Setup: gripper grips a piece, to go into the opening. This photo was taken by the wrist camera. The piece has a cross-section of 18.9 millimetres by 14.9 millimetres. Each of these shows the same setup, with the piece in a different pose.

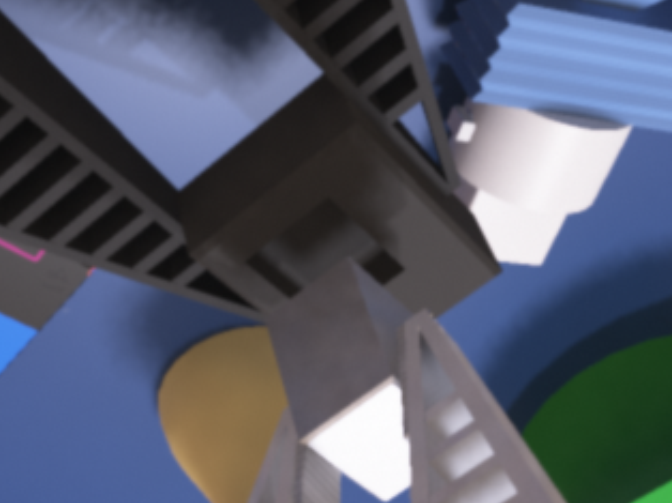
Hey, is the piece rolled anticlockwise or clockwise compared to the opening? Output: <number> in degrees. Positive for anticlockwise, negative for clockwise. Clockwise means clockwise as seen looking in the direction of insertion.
0

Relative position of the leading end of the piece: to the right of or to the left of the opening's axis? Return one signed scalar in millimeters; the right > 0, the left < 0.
0

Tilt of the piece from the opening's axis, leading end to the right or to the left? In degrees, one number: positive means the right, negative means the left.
0
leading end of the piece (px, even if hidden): (345, 318)
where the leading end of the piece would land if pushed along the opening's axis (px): (326, 265)
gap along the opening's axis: 12 mm

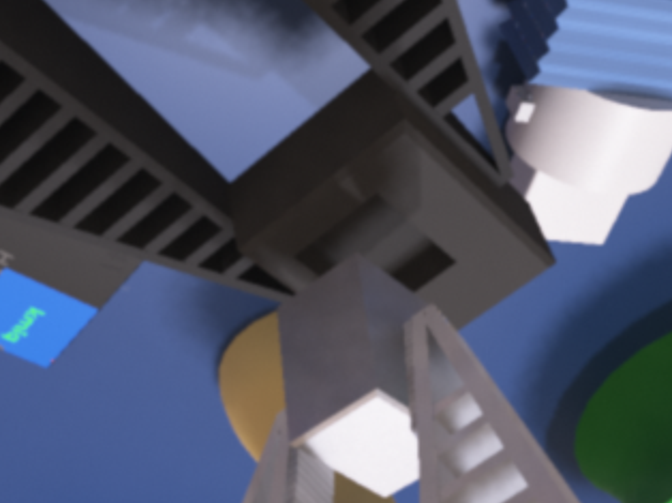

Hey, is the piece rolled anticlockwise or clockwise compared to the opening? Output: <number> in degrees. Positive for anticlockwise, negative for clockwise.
3

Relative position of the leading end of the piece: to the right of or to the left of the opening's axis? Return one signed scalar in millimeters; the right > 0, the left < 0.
-4

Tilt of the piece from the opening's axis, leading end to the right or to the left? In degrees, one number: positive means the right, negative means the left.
5
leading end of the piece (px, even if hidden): (360, 307)
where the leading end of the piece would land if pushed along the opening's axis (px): (346, 257)
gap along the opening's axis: 11 mm

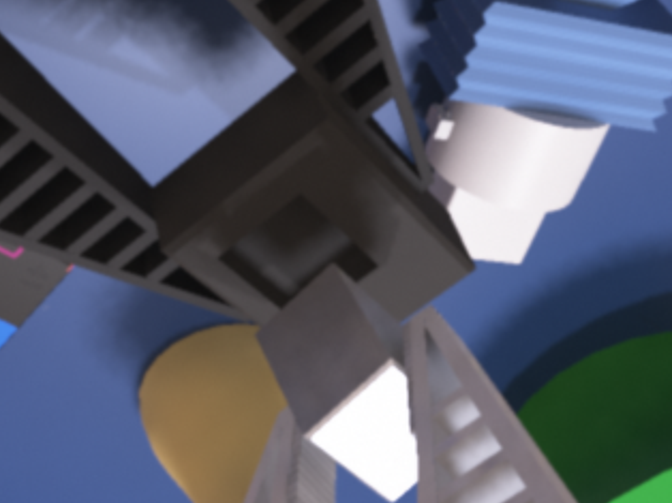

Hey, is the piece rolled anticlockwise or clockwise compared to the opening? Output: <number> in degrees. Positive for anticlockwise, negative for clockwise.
0

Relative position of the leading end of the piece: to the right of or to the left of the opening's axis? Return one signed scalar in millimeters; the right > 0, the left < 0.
1

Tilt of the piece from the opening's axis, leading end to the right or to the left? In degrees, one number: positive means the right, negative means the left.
-7
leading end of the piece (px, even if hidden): (333, 331)
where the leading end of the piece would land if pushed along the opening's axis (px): (313, 272)
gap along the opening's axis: 13 mm

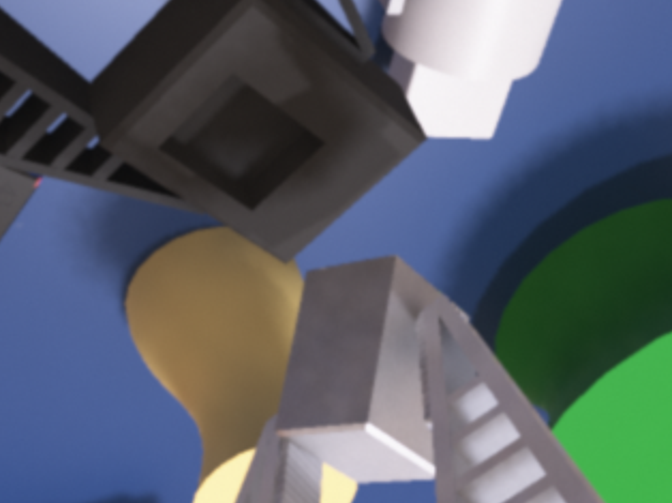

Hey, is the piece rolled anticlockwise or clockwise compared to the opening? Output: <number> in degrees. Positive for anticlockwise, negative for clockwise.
-5

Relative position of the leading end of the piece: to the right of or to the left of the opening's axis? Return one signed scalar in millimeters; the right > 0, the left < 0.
12

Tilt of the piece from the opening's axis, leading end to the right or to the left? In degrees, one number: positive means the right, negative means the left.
29
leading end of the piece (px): (389, 291)
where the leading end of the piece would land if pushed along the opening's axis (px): (338, 173)
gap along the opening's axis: 27 mm

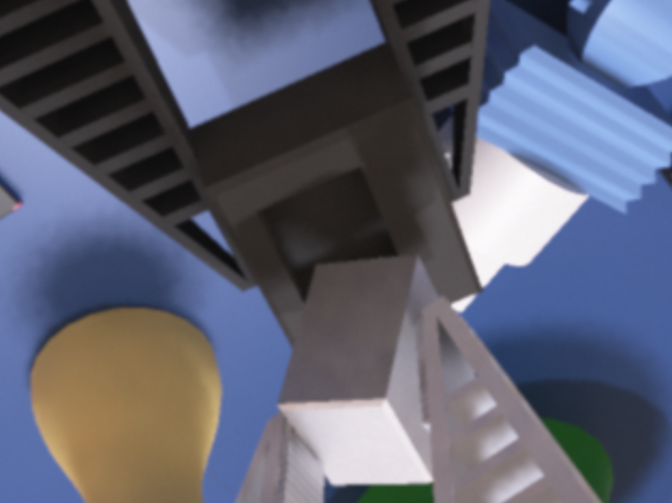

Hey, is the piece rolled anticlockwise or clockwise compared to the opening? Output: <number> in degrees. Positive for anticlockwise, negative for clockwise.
2

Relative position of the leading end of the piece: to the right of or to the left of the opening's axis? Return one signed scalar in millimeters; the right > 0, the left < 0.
5

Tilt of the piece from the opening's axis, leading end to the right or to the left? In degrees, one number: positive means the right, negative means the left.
27
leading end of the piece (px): (390, 300)
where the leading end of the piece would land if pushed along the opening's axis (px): (370, 249)
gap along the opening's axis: 12 mm
